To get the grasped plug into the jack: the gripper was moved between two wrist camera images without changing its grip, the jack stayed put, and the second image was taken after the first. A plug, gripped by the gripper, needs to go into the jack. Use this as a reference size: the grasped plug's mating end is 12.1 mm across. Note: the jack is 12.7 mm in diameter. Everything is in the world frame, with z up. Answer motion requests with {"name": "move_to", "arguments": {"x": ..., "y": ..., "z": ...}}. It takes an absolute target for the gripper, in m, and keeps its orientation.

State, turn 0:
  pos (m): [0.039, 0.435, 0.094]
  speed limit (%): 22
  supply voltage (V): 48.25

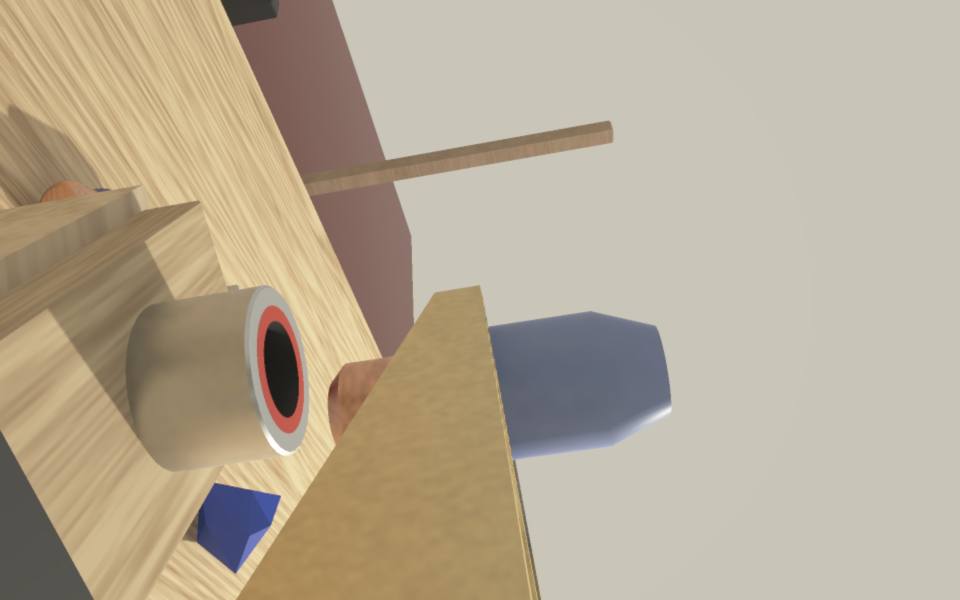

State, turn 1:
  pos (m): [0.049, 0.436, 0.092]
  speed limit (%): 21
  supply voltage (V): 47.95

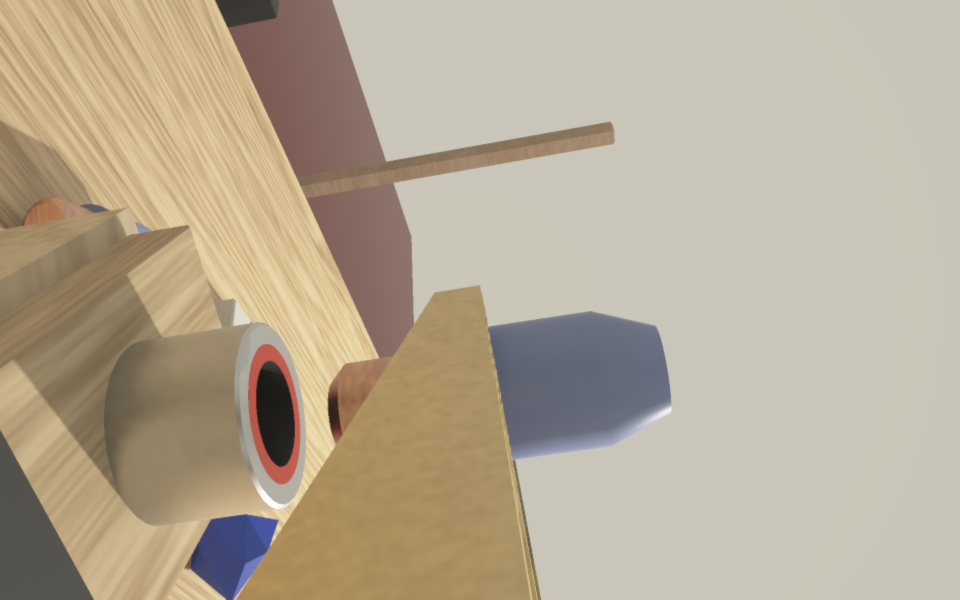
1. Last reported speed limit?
21%

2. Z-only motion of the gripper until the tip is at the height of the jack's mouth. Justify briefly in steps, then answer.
Now at [0.049, 0.436, 0.092]
Move by [0.000, 0.000, -0.007]
x: 0.049 + 0.000 = 0.049
y: 0.436 + 0.000 = 0.436
z: 0.092 - 0.007 = 0.085
=> {"name": "move_to", "arguments": {"x": 0.049, "y": 0.436, "z": 0.085}}

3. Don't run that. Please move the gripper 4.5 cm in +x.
{"name": "move_to", "arguments": {"x": 0.094, "y": 0.436, "z": 0.092}}
